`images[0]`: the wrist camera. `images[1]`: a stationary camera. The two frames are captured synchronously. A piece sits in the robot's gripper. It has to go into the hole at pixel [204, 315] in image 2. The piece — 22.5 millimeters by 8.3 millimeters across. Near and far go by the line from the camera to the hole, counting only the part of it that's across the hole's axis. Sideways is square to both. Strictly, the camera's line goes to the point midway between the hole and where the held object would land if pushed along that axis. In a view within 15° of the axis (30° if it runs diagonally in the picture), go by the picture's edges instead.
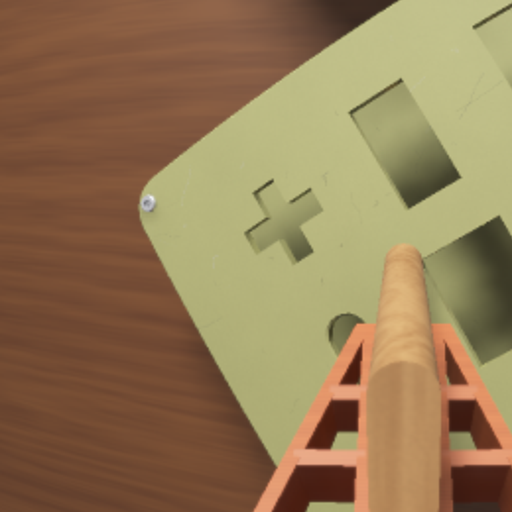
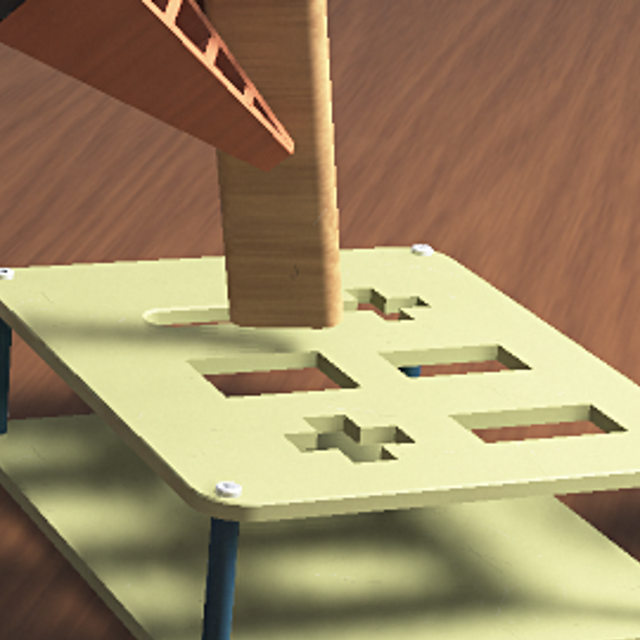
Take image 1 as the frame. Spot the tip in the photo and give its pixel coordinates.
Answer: (403, 293)

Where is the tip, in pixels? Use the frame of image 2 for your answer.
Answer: (286, 317)

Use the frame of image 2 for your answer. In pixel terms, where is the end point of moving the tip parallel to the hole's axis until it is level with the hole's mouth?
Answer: (283, 343)

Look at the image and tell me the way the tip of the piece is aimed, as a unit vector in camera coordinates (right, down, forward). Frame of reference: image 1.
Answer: [0.00, -0.31, 0.95]

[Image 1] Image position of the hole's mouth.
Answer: (362, 362)

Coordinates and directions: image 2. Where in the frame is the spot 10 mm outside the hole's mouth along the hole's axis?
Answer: (207, 267)

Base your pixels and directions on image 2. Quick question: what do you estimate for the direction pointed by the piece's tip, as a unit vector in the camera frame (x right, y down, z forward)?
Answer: [0.08, 0.80, 0.59]

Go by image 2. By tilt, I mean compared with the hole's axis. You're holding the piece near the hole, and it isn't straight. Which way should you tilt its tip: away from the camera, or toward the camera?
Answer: toward

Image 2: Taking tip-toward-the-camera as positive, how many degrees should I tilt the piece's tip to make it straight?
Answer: 13.6 degrees

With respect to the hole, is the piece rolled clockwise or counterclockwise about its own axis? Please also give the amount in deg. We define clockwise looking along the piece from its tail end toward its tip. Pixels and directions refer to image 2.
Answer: clockwise, 31.4°

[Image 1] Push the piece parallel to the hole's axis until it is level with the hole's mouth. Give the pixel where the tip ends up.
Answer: (409, 290)

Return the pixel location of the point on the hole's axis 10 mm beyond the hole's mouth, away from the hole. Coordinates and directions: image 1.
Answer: (349, 372)

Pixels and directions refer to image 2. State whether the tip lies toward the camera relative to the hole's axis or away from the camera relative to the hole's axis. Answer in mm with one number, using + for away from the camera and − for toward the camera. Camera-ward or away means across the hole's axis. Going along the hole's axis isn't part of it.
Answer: -13.2

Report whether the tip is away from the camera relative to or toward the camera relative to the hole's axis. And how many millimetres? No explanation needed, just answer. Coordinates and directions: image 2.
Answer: toward, 13.2 mm

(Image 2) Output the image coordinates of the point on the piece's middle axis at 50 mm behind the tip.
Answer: (270, 88)

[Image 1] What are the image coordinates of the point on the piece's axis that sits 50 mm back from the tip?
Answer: (403, 369)
